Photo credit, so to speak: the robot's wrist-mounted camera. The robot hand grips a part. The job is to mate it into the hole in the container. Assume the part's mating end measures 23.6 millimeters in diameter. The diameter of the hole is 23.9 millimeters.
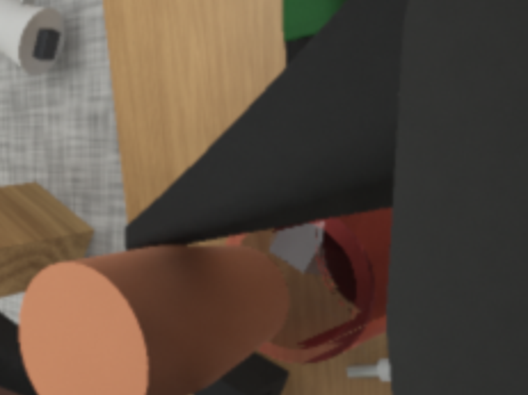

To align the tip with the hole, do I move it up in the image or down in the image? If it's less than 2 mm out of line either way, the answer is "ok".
ok
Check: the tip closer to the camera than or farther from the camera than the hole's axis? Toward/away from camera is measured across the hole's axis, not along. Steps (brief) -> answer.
Tip at (240, 296), hole at (288, 285)
Gap along the axis ≈ 10.7 mm
Pushed straight in, it lands at (273, 284)
Its miss has a component of 13.6 px farther from the camera
Scale that way ≈ 5.1 px/mm
Offset = 13.6 / 5.1 = 2.7 mm
=> farther
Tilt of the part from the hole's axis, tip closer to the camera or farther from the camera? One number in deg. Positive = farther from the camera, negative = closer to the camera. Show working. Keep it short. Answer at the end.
Tip at (240, 296)
30 mm back along its center line: (124, 334)
If it were straight, that would be at (124, 334)
The difference has a component of 0.0 px closer to the camera
At about 4.91 px/mm, that's 0.0 / 4.91 = 0.0 mm
Its back end leans asin(0.0 / 30) = 0° that way
=> 0
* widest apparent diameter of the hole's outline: 134 px
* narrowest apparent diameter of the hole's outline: 123 px
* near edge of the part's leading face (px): (285, 280)
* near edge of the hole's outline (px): (351, 263)
